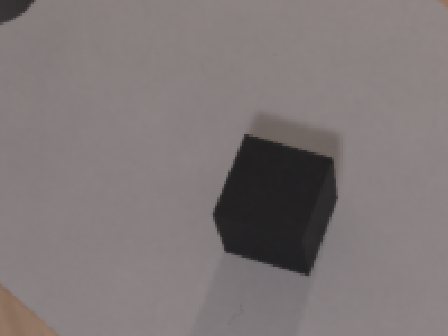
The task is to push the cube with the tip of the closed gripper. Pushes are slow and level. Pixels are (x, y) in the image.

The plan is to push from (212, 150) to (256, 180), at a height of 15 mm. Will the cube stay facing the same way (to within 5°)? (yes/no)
no
